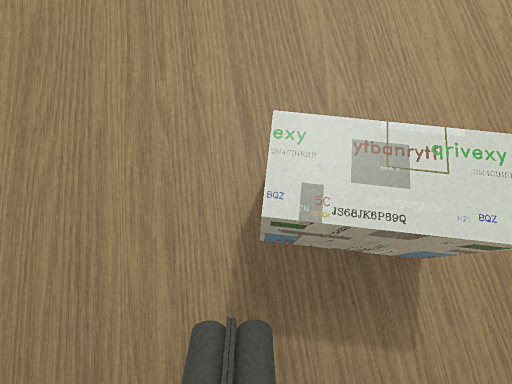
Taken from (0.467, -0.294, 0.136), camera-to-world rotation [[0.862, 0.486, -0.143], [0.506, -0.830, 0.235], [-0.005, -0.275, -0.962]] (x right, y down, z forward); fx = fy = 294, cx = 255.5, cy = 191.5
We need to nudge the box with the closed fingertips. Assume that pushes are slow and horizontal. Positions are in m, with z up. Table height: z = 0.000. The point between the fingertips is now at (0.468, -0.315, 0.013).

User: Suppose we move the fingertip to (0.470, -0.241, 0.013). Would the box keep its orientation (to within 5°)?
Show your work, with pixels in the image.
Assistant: The push goes from (232, 328) to (324, 173).
In the image, it goes mostly up.
The center of mass is at (361, 199). Projected to the push's height, it's at (349, 207).
The push's line passes left of the center of mass.
Pushing up, left of the center of mass, turns it clockwise.
Answer: No

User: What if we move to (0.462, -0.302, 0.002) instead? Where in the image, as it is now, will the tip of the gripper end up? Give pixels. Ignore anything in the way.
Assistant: (239, 287)
